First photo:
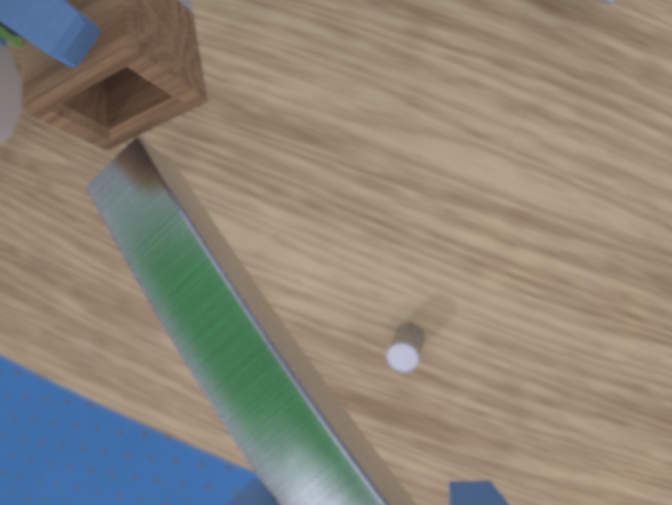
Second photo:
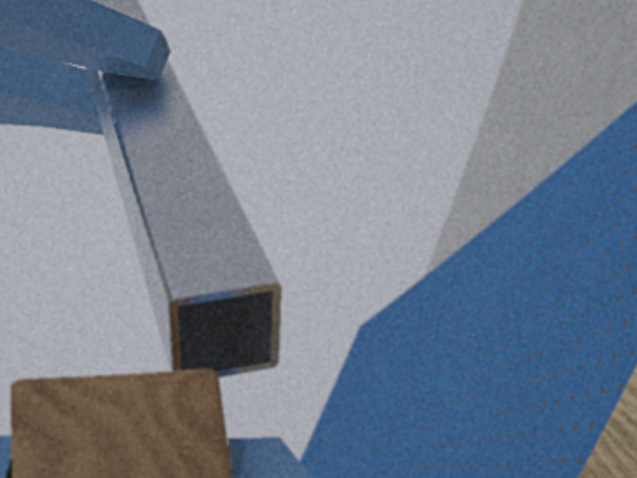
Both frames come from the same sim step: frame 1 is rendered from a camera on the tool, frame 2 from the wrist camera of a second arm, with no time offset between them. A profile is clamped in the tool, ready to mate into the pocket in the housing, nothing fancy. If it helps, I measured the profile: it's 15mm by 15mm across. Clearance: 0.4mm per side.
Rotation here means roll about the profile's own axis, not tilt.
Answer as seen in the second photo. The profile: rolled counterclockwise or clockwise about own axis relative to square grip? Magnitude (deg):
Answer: clockwise, 18°
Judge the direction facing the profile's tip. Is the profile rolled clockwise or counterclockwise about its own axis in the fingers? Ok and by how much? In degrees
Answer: clockwise, 18°
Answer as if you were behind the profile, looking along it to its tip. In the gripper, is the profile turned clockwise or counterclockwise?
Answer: counterclockwise
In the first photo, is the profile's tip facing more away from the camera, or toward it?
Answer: away
